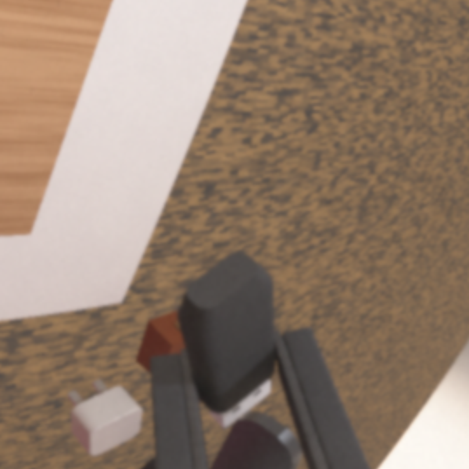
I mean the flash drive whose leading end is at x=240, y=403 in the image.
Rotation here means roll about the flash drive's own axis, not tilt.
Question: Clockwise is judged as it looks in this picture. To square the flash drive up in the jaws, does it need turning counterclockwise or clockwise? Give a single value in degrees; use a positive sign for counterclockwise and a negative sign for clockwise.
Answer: -31

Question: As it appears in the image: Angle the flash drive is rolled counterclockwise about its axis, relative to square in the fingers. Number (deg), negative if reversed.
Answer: 31

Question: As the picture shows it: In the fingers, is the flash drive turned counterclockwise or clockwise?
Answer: counterclockwise
